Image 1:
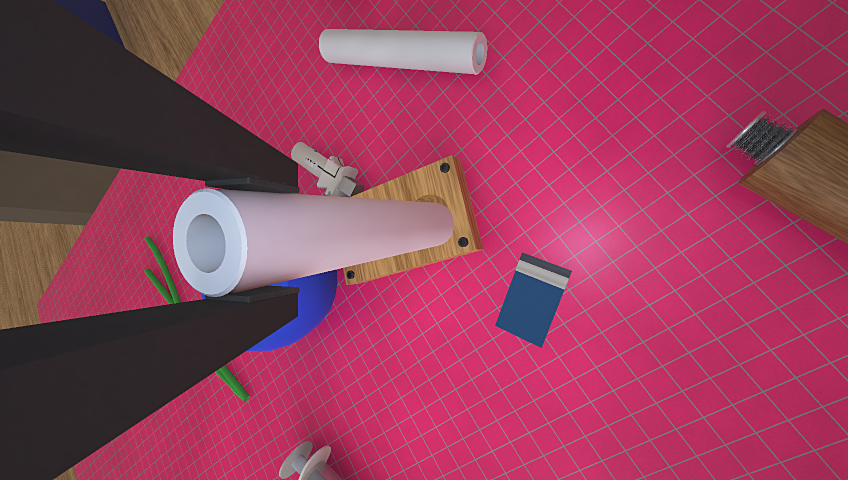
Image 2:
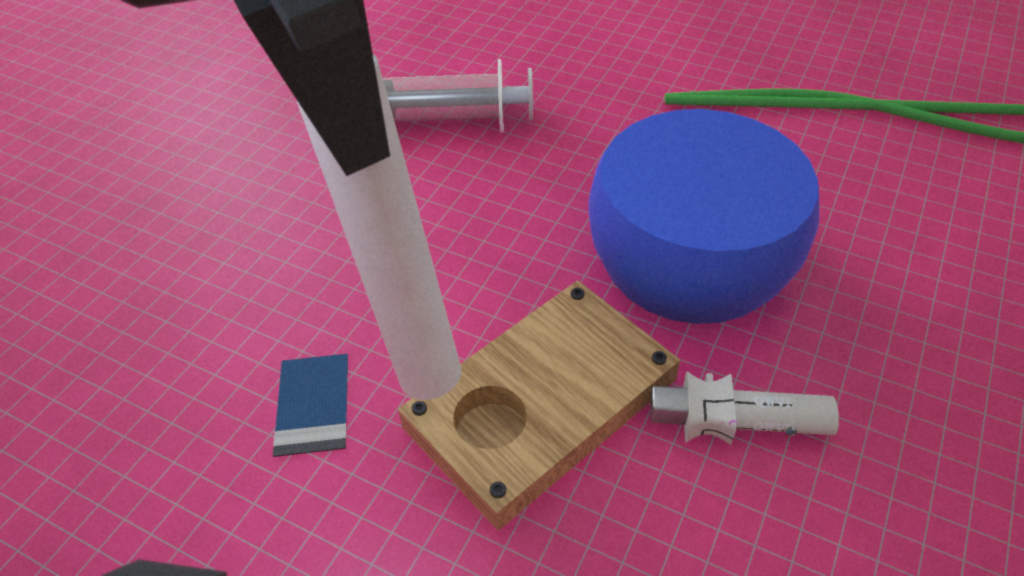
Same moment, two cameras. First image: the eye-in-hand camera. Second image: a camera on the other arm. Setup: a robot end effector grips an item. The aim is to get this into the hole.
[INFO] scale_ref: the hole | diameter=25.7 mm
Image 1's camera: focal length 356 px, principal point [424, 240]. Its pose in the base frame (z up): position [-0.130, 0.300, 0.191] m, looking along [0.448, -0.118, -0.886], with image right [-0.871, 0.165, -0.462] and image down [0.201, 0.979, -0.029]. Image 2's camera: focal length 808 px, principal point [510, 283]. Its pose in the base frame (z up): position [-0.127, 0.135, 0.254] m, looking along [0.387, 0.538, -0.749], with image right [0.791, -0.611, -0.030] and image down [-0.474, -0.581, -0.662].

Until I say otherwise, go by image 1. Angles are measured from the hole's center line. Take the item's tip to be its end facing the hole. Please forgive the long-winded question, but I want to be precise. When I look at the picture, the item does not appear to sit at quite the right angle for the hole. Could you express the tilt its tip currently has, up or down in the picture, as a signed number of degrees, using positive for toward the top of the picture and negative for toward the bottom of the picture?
+5°
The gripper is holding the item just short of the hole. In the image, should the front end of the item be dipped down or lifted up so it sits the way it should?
down
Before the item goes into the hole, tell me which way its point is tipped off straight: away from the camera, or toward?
Away
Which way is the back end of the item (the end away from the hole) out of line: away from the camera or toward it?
Toward it
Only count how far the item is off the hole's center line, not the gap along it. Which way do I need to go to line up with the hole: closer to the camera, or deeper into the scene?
Deeper into the scene.
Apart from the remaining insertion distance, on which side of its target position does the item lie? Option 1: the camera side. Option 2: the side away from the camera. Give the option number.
1
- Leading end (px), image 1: [433, 224]
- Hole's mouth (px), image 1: [429, 217]
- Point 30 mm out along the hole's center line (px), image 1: [401, 211]
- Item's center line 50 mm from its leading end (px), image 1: [377, 229]
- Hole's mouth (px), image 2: [489, 416]
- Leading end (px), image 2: [430, 374]
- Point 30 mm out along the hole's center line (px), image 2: [485, 365]
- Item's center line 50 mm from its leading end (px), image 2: [394, 261]
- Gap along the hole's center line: 28 mm
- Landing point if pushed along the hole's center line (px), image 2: [438, 421]
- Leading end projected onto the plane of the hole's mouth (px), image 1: [456, 228]
